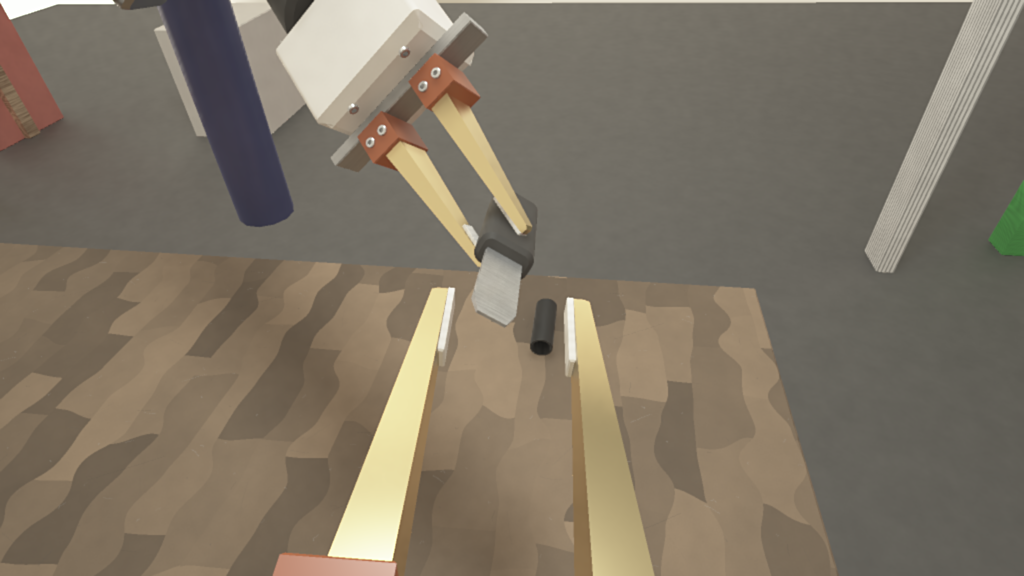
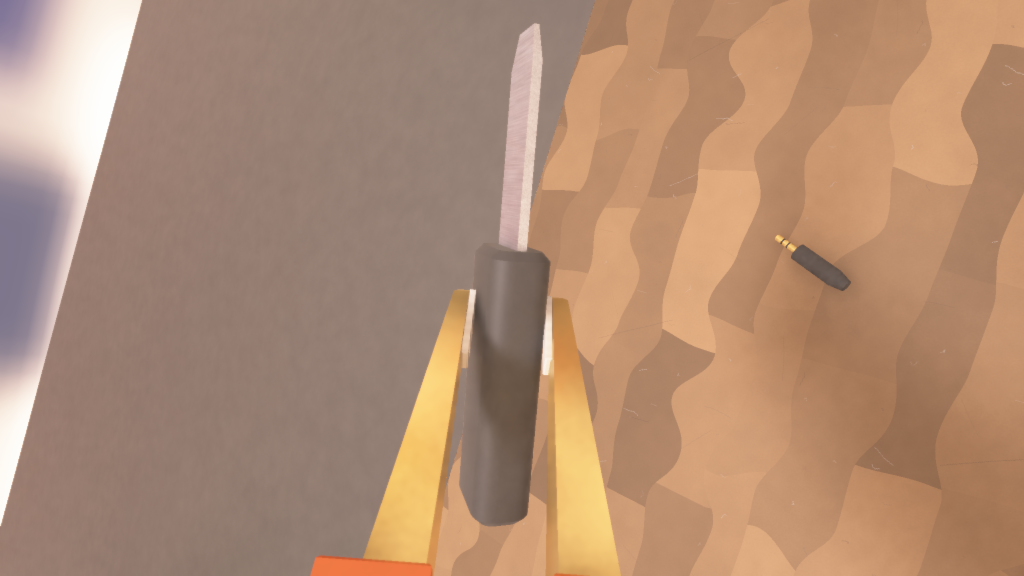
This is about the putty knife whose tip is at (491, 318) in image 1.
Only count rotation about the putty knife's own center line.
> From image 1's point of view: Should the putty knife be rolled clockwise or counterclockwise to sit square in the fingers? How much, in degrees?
clockwise, 17 degrees

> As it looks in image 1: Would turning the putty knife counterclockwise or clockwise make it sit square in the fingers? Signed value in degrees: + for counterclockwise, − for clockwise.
-17

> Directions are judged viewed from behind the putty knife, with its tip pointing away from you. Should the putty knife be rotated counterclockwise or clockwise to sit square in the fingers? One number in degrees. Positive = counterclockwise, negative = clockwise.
17

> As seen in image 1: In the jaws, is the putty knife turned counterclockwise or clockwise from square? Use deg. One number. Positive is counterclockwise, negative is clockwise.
17
